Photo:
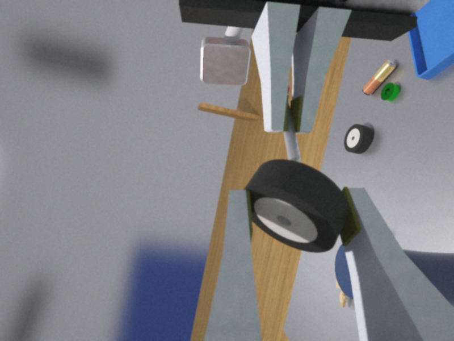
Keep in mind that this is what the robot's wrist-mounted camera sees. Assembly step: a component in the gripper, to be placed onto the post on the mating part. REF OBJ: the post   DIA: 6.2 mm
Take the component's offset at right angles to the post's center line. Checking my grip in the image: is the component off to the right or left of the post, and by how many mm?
Left, 0.8 mm

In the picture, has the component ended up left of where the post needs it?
Yes

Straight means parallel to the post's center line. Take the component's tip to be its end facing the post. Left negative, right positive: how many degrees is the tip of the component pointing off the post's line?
31°

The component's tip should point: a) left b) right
a

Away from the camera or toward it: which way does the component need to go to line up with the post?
away

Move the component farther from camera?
Yes
